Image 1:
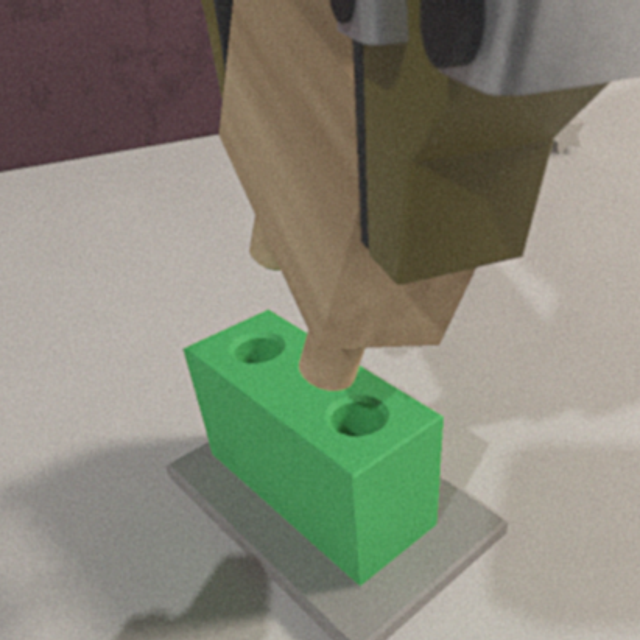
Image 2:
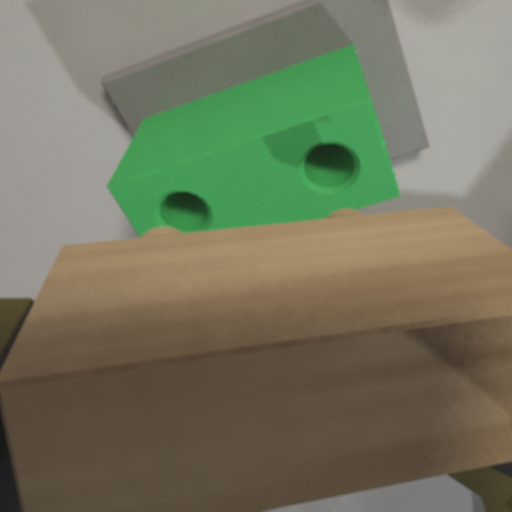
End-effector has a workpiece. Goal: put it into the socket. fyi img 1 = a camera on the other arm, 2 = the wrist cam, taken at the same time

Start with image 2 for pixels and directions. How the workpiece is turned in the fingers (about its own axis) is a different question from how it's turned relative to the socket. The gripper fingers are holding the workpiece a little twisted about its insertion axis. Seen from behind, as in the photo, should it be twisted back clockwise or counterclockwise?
Clockwise
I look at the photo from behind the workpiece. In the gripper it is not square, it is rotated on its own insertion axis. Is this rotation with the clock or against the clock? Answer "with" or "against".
against
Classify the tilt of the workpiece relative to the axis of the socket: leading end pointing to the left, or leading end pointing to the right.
left
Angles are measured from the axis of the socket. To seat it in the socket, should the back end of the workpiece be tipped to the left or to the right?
left
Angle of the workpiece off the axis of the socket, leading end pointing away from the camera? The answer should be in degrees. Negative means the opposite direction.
16
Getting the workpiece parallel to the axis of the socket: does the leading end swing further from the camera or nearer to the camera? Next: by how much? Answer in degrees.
16° nearer
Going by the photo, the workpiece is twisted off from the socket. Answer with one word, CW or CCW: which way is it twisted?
CW
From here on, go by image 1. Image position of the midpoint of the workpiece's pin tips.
[297, 311]
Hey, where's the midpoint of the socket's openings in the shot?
[303, 378]
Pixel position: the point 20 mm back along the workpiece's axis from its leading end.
[325, 202]
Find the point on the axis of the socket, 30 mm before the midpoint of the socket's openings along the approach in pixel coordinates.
[283, 220]
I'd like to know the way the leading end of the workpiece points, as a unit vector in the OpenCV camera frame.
[-0.30, 0.63, 0.71]
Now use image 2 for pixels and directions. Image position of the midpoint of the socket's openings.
[254, 192]
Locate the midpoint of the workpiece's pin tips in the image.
[256, 241]
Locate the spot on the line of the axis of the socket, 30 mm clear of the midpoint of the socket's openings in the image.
[240, 309]
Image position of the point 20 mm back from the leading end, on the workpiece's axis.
[277, 301]
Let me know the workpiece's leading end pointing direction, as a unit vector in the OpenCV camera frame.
[-0.20, -0.27, 0.94]
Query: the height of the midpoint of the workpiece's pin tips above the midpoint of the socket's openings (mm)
14.9
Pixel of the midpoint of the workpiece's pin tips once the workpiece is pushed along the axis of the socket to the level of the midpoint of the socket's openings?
[261, 191]
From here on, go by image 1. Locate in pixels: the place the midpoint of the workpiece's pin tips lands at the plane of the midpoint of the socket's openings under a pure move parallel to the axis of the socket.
[306, 382]
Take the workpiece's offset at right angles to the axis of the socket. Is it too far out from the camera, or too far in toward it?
Too far in toward the camera, 1.2 mm.
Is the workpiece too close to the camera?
Yes.
